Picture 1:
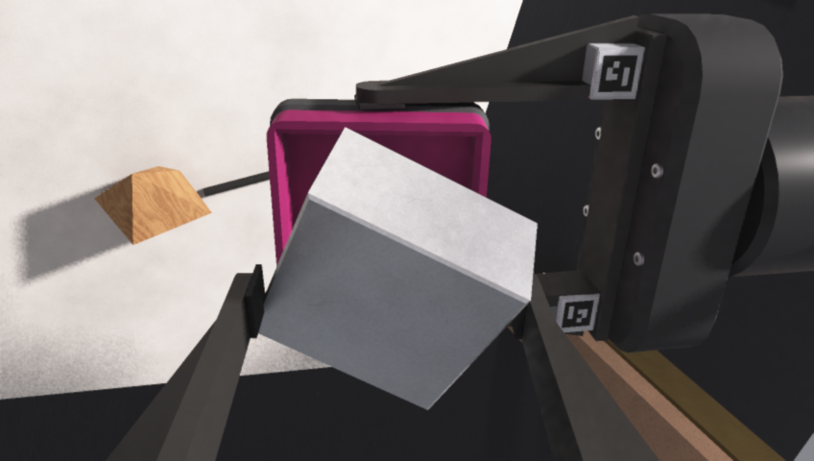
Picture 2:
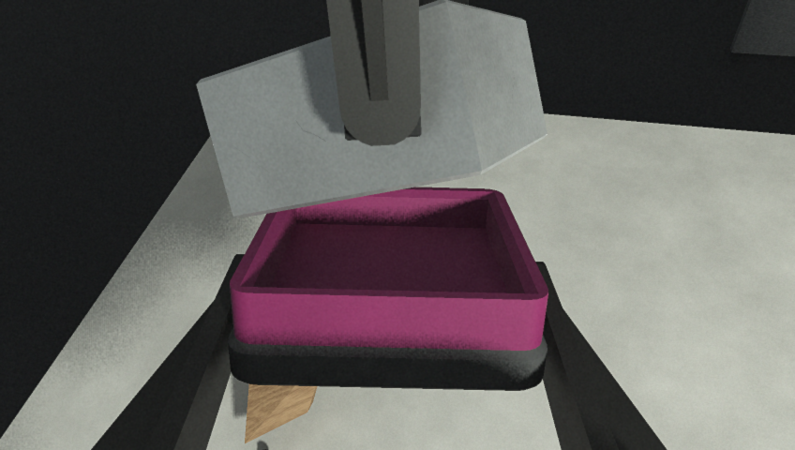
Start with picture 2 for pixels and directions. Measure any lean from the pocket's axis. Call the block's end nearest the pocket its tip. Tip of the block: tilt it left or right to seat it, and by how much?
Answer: Left by 15°
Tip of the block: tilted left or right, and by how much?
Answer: Right by 15°
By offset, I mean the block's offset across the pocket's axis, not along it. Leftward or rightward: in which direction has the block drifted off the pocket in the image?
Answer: Rightward
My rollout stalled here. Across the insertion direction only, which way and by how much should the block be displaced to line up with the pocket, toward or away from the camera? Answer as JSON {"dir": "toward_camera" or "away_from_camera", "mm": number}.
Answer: {"dir": "away_from_camera", "mm": 7.1}
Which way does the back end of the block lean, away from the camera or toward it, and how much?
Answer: Away from the camera, 14 degrees.
